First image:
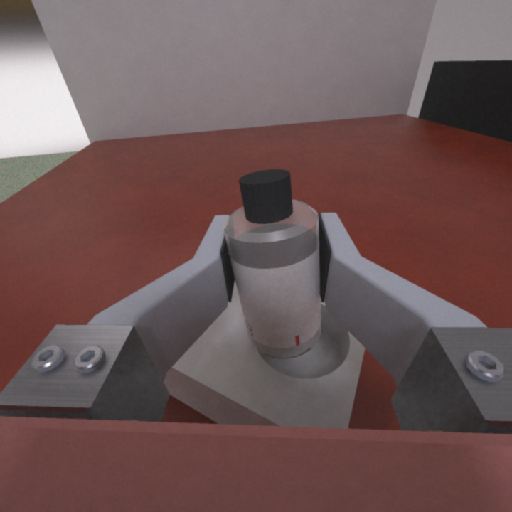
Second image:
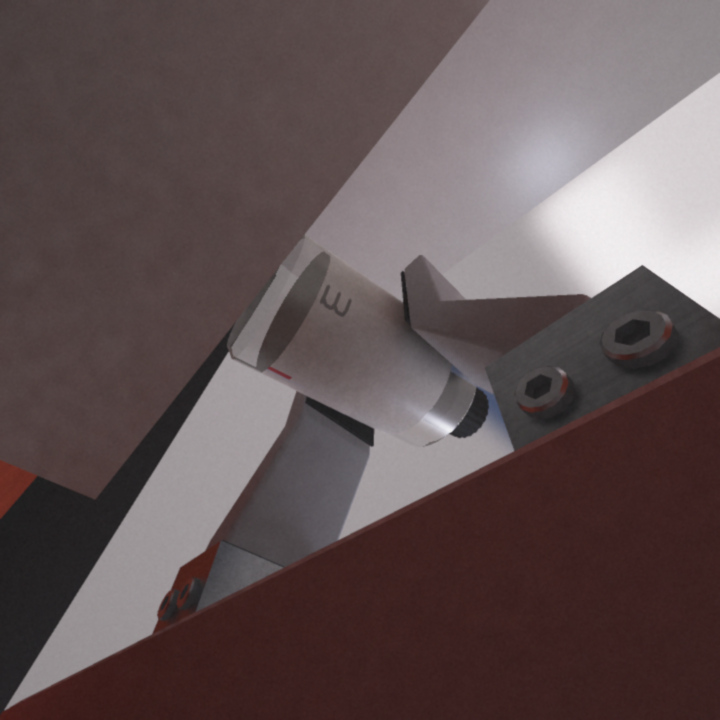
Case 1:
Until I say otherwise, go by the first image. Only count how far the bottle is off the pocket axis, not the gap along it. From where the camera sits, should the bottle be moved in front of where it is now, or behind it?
behind
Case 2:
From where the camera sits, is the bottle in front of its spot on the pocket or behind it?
in front
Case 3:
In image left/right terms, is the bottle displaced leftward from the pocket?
Yes
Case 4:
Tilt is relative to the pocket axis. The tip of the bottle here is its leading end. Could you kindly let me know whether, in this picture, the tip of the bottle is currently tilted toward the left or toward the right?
The tip is tilted toward the right.
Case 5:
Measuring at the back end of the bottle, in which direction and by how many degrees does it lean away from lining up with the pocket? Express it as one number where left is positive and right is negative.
+6°
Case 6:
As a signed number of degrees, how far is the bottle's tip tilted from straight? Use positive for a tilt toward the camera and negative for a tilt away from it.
+5°
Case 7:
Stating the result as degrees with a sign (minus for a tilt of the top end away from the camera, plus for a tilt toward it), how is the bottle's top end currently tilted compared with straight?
-5°
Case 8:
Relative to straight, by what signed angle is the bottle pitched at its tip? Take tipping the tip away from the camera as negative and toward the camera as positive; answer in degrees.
+5°
